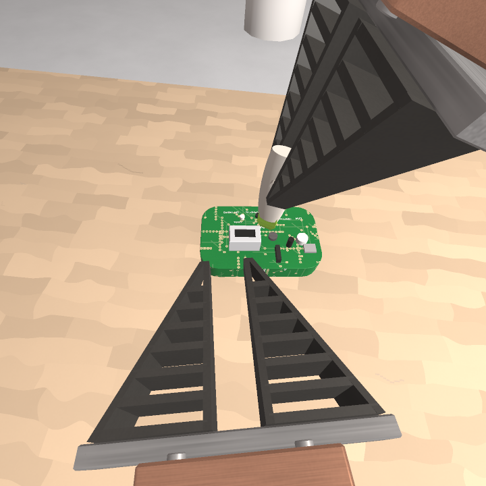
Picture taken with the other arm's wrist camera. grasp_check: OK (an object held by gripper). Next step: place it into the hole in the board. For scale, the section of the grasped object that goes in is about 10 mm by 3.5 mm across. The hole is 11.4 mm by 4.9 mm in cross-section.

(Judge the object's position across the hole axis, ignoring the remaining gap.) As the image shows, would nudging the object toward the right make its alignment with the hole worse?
Yes
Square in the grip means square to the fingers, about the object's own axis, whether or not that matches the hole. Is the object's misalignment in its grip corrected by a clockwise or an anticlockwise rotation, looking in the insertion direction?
Anticlockwise
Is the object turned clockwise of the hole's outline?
Yes.
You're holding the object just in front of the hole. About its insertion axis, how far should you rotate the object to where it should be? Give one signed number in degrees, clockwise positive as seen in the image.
-26°
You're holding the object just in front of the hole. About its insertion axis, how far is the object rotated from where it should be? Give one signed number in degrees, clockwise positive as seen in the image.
+26°
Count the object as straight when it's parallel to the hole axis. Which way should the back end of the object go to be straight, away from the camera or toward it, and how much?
Away from the camera, 3 degrees.
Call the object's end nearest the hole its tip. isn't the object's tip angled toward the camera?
no
